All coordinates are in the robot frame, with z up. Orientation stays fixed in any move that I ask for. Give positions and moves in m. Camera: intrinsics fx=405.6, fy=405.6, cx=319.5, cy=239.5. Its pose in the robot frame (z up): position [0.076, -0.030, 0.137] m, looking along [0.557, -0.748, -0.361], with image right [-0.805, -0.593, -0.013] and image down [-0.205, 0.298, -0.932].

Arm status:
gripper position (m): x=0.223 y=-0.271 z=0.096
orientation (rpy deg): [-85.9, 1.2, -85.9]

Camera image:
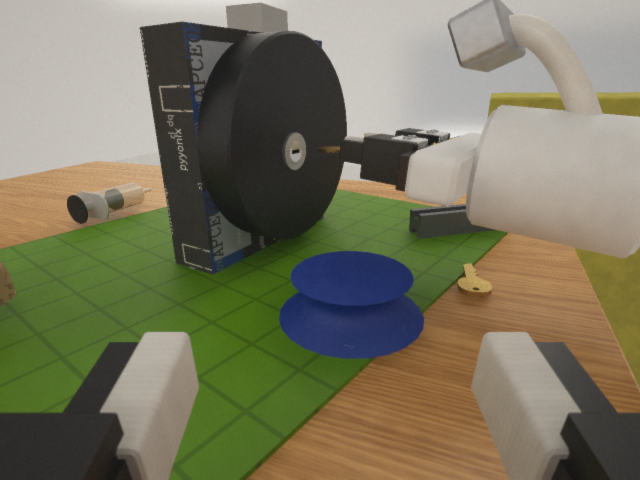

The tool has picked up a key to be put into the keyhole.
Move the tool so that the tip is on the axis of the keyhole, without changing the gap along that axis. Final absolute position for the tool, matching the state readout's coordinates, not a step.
x=0.221 y=-0.249 z=0.097
